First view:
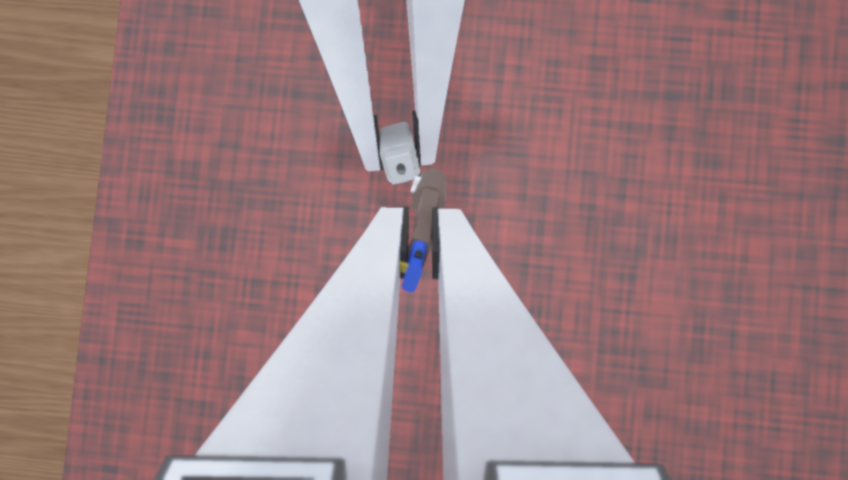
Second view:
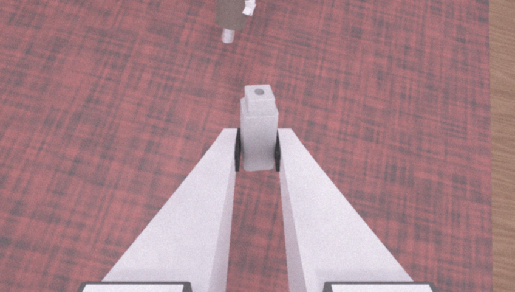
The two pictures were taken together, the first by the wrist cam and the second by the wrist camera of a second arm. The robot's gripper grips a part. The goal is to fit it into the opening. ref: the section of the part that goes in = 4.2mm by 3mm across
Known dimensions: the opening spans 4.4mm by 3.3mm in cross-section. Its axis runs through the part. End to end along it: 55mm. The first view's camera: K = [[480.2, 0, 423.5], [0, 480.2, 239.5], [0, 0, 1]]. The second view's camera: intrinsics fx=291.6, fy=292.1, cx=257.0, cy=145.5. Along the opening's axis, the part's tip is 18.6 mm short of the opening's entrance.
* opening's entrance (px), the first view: x=401, y=169
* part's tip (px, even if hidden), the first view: x=434, y=175
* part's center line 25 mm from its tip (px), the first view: x=426, y=213
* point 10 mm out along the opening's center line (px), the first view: x=402, y=180
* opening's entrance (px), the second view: x=259, y=91
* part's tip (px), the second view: x=227, y=40
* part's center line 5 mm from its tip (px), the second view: x=230, y=22
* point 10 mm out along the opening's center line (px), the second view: x=260, y=63
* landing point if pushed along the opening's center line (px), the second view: x=229, y=98
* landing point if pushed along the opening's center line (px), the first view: x=428, y=154
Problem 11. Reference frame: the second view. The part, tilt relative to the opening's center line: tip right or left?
left
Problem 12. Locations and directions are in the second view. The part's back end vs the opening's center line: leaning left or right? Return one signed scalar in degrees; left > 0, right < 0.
-11
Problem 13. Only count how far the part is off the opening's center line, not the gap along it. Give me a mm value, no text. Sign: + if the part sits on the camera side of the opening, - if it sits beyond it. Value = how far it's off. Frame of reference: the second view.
4.0
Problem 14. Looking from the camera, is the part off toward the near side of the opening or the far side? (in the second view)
Near side
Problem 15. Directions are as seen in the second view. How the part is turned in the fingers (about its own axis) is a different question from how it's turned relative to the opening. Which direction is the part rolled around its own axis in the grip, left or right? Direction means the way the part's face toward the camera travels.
left
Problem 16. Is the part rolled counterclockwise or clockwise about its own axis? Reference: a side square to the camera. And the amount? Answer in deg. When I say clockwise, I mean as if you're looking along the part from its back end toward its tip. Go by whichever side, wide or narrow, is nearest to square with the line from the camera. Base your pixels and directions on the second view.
Hard to tell from this view: probably between 38 deg clockwise and 6 deg clockwise. A closer look or another angle would help.
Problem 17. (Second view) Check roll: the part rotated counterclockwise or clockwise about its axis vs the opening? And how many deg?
30 deg clockwise
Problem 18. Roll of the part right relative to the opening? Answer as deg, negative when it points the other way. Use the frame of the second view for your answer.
-30
